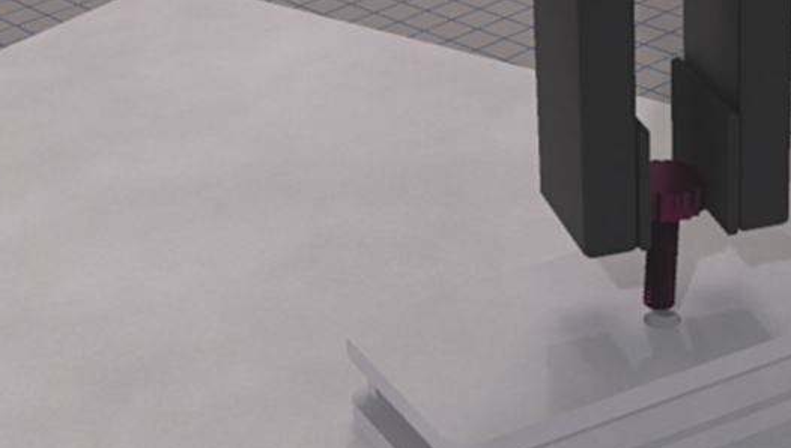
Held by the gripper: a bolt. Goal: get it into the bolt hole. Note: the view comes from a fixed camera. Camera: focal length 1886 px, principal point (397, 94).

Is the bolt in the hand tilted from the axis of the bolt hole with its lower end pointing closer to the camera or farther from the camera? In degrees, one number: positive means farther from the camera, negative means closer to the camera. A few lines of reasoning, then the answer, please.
Lower end at (658, 303)
20 mm back along its center line: (665, 184)
If it were straight, that would be at (657, 185)
The difference has a component of 1.2 px farther from the camera
At about 3.11 px/mm, that's 1.2 / 3.11 = 0.4 mm
Its tail end leans asin(0.4 / 20) = 1° that way, so its lower end points closer to the camera
Final answer: -1

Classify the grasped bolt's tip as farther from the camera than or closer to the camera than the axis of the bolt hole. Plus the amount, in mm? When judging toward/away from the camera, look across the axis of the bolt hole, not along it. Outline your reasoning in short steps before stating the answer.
Lower end at (658, 303), bolt hole at (662, 319)
Gap along the axis ≈ 3.0 mm
Pushed straight in, it lands at (659, 320)
Its miss has a component of 1.2 px closer to the camera
Scale that way ≈ 3.43 px/mm
Offset = 1.2 / 3.43 = 0.3 mm
Final answer: Closer, 0.3 mm

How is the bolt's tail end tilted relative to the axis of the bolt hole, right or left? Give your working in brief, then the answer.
Lower end at (658, 303)
20 mm back along its center line: (665, 184)
If it were straight, that would be at (657, 185)
The difference has a component of 7.9 px right
At about 6.86 px/mm, that's 7.9 / 6.86 = 1.2 mm
Its tail end leans asin(1.2 / 20) = 3° that way, so its lower end points left
Final answer: Right

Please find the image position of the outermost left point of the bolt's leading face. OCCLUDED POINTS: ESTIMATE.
(642, 302)

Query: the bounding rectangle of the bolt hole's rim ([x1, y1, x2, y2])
[643, 309, 681, 329]

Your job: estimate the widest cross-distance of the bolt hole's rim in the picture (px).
38 px

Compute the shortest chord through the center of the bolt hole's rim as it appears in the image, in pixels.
20 px

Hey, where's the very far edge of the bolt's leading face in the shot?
(658, 295)

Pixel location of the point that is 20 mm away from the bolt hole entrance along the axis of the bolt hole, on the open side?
(661, 202)

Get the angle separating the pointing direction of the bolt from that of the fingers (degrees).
4 degrees

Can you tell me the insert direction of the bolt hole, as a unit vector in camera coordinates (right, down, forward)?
[0.07, 0.91, 0.41]
